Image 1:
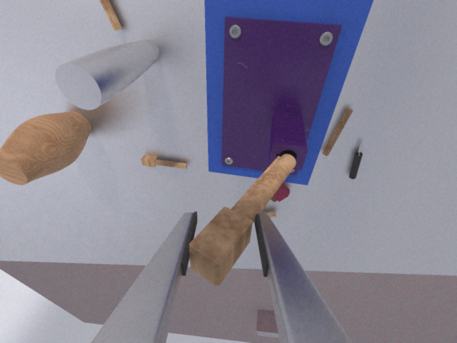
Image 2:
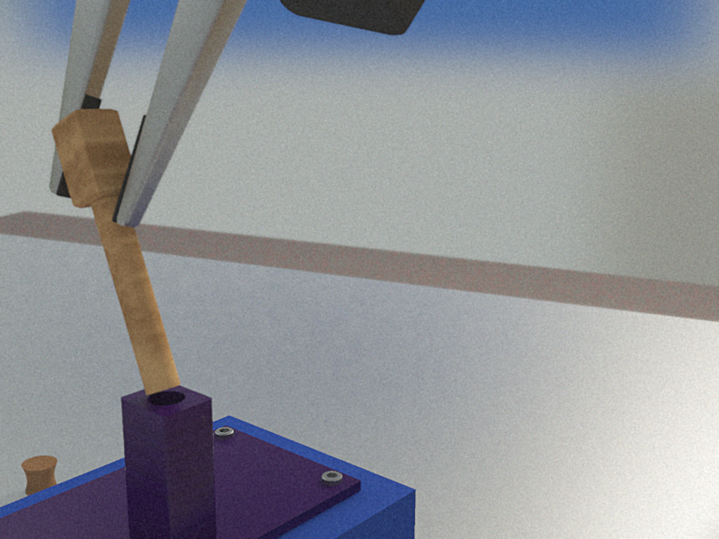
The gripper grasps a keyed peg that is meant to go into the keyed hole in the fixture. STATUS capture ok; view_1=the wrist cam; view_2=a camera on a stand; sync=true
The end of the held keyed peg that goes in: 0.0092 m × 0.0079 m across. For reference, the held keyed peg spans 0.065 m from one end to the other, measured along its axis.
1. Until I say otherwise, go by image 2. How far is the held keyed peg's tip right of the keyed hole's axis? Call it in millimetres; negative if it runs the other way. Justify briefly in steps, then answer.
Tip at (163, 389), keyed hole at (166, 398)
Gap along the axis ≈ 2.3 mm
Pushed straight in, it lands at (164, 399)
Its miss has a component of 2.3 px left
Scale that way ≈ 4.53 px/mm
Offset = 2.3 / 4.53 = 0.5 mm
Answer: -0.5

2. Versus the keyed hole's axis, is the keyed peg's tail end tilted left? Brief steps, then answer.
Tip at (163, 389)
50 mm back along its center line: (101, 178)
If it were straight, that would be at (152, 168)
The difference has a component of 54.1 px left
At about 4.7 px/mm, that's 54.1 / 4.7 = 11.5 mm
Its tail end leans asin(11.5 / 50) = 13° that way, so its tip points right
Answer: Yes

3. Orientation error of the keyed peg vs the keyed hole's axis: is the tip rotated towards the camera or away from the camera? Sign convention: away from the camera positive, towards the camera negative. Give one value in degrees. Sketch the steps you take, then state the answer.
If it were straight, the keyed peg would be seen about 68° from end-on
It's seen about 89° from end-on
Its tail end leans 89 - 68 = 21° away from the camera, so its tip points towards the camera
Answer: -21
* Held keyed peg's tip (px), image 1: (288, 161)
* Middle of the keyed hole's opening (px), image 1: (287, 157)
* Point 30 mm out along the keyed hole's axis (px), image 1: (290, 202)
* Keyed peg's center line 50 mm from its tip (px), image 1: (230, 232)
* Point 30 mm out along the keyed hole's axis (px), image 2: (160, 269)
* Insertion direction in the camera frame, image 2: [-0.01, 0.97, 0.25]
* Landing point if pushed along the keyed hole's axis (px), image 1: (287, 158)
